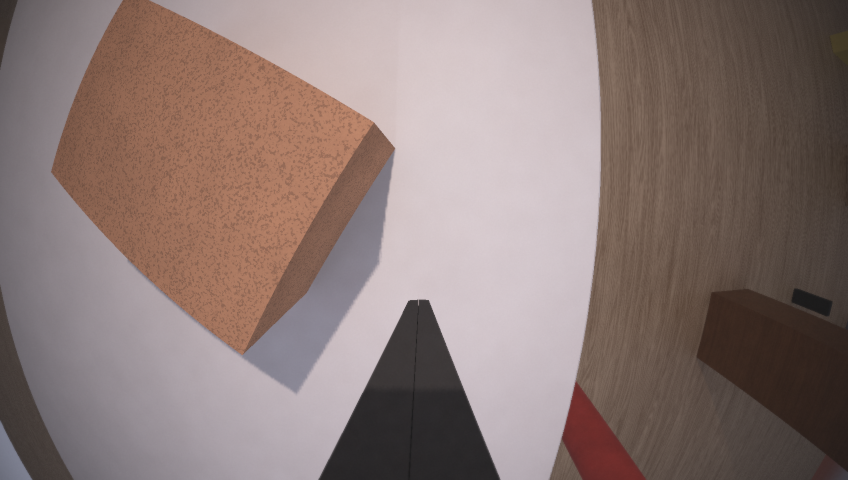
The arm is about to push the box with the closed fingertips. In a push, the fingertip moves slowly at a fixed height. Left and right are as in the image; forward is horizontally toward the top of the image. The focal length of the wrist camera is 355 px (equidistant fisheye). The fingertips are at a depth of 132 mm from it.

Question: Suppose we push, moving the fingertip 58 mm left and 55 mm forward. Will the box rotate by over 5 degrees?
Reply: Yes.

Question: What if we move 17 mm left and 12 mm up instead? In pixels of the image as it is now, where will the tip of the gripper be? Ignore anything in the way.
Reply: (369, 315)

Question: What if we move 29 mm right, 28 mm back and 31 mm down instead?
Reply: (479, 337)

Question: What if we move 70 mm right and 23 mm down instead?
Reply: (569, 284)

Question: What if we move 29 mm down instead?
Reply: (419, 282)
